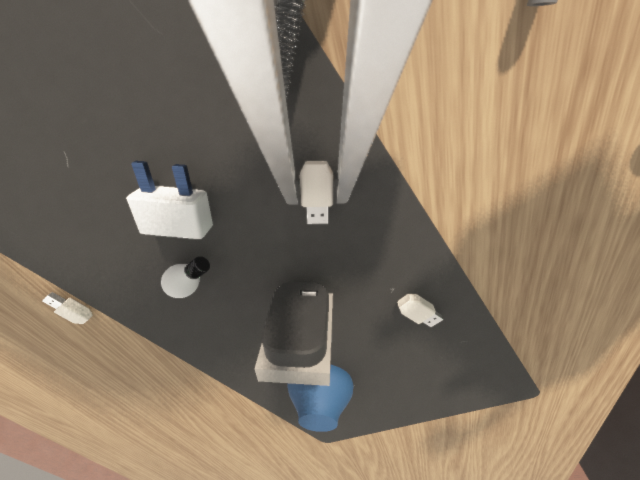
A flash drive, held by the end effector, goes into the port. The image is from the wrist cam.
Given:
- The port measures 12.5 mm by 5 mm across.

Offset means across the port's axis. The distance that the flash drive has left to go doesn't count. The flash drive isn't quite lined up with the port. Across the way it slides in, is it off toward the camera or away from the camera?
away

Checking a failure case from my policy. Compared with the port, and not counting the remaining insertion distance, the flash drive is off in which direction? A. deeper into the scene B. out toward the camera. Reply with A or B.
A

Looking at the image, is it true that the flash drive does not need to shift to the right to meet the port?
Yes

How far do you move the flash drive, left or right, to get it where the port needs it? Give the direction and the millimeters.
7.5 mm left
